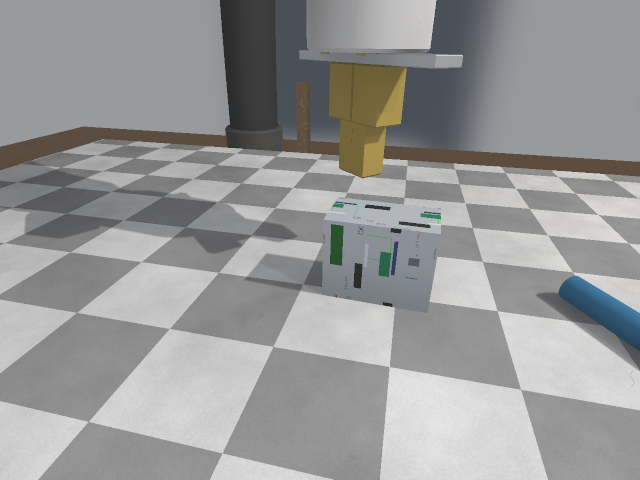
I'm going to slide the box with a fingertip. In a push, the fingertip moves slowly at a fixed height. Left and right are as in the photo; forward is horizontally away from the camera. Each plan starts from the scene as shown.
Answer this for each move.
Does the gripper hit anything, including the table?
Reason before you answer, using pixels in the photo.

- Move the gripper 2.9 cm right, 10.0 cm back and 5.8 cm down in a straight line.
Path of the gripper's tip: (359, 172) to (425, 335)
Height above the table: 5.8 cm to 0.0 cm
After 2.4 cm, a finger hits the box at (374, 201).
Answer: Yes.

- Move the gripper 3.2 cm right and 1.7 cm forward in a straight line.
Path of the gripper's tip: (359, 172) to (401, 165)
Height above the table: 5.8 cm to 5.8 cm
Nothing is in the way.
Answer: No.
